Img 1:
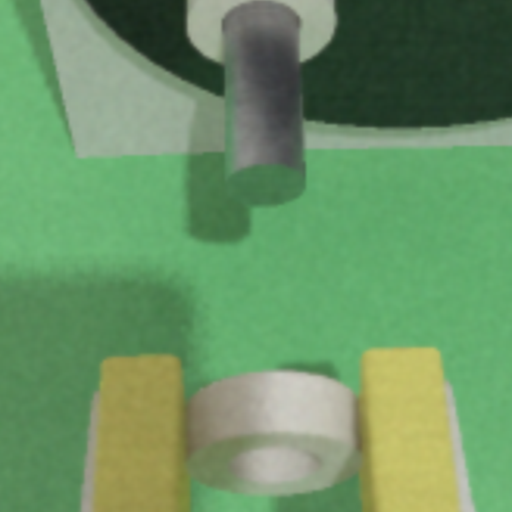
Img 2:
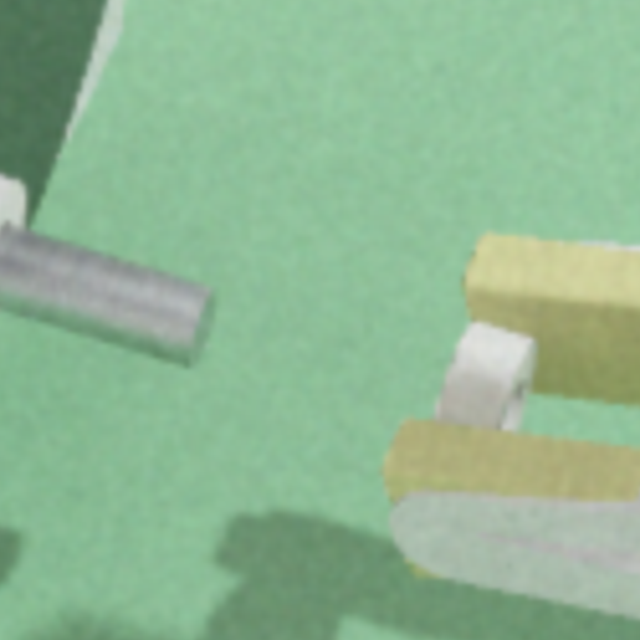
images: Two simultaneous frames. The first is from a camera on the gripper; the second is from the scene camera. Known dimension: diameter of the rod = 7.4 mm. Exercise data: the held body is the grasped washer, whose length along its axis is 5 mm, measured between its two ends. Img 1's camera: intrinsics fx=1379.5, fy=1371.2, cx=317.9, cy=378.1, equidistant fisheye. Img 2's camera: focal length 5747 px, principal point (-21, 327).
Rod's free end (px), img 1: (265, 185)
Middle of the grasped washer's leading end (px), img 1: (272, 405)
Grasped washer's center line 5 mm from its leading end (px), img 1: (274, 461)
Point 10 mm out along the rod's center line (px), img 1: (268, 281)
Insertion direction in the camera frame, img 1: [-0.04, -0.91, 0.41]
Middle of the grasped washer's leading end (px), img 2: (448, 404)
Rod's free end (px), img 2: (203, 328)
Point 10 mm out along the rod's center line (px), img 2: (315, 362)
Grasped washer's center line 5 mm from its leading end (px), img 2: (505, 421)
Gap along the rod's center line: 21.9 mm
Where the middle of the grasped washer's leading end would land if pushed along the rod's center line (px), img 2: (203, 328)
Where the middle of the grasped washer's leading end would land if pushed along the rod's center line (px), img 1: (265, 186)
